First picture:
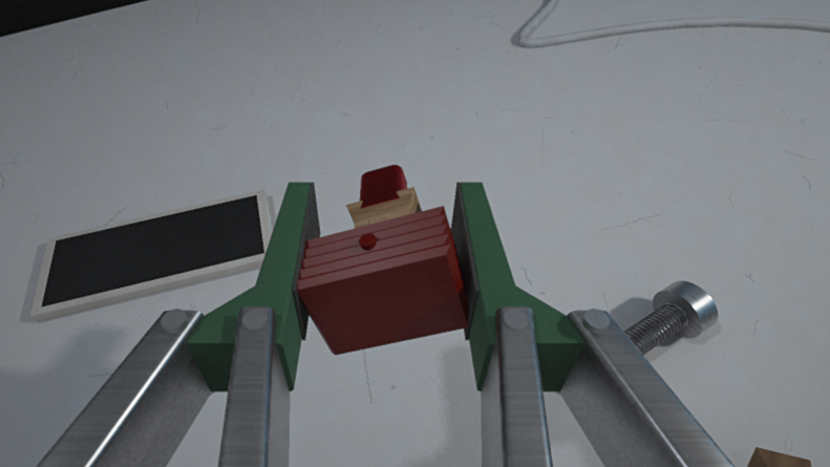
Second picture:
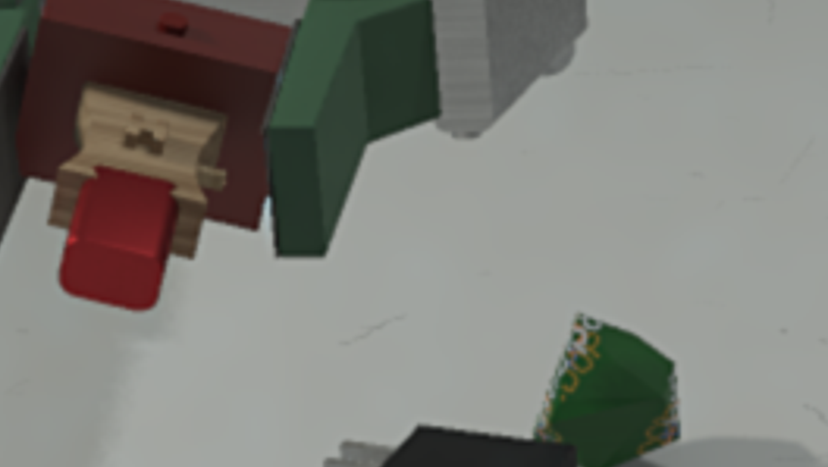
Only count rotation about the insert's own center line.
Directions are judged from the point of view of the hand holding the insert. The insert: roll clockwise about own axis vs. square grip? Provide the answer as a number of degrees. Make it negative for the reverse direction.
-17.3
